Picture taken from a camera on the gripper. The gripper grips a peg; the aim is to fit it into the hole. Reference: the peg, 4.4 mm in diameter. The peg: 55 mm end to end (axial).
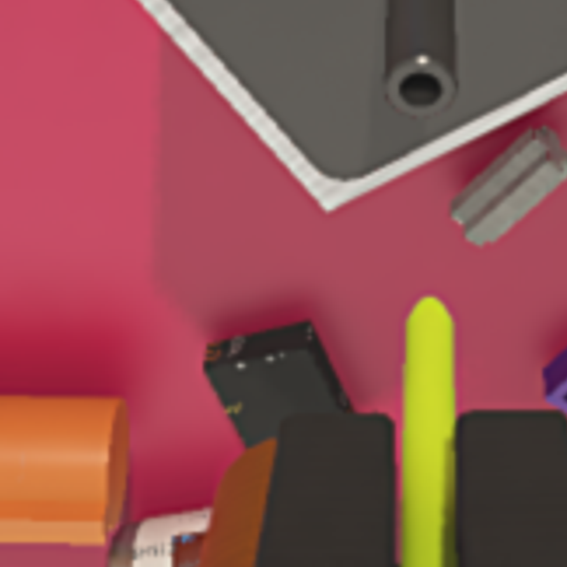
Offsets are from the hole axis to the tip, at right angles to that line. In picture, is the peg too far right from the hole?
Yes
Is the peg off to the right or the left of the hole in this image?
The right
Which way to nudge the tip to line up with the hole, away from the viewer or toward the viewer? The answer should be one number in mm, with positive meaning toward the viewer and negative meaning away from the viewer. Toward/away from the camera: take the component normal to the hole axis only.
-2
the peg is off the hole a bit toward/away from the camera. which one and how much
toward, 2 mm
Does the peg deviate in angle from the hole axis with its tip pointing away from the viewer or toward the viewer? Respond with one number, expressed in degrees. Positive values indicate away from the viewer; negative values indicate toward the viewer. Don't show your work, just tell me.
6.4
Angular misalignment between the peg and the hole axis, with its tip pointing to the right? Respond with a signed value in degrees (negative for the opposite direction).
0.5
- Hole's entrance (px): (420, 89)
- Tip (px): (429, 308)
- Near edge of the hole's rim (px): (420, 72)
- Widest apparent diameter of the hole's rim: 44 px
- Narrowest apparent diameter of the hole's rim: 35 px
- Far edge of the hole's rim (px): (420, 107)
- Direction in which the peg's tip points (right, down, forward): [-0.01, -0.45, 0.89]
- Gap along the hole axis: 37 mm
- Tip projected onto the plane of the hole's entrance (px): (427, 78)
